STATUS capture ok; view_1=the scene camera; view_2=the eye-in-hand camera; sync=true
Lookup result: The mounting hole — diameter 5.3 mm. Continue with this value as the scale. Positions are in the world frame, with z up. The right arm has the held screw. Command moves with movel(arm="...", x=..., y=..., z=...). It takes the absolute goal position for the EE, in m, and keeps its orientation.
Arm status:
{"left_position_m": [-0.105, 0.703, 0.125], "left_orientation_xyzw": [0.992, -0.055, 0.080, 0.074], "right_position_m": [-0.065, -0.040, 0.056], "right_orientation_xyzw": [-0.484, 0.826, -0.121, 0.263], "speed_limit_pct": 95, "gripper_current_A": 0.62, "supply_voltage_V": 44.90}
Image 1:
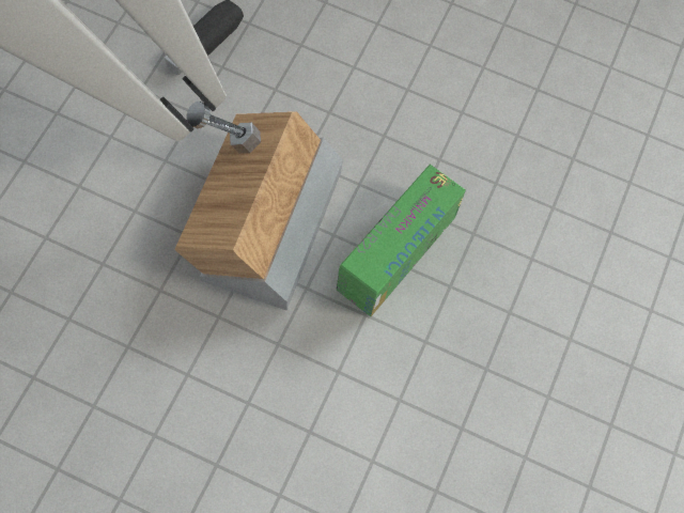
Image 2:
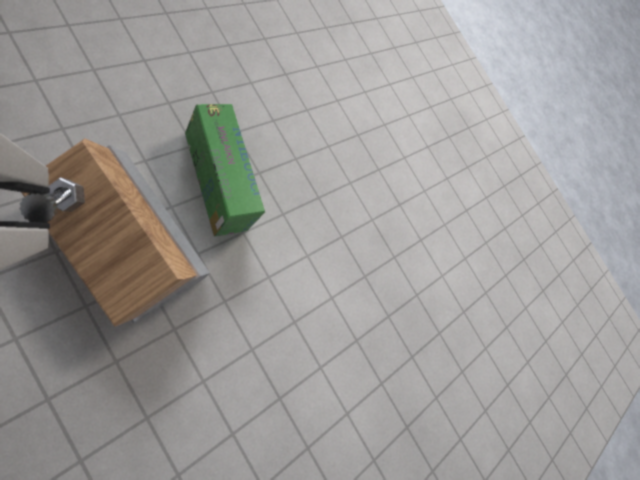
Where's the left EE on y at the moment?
0.703
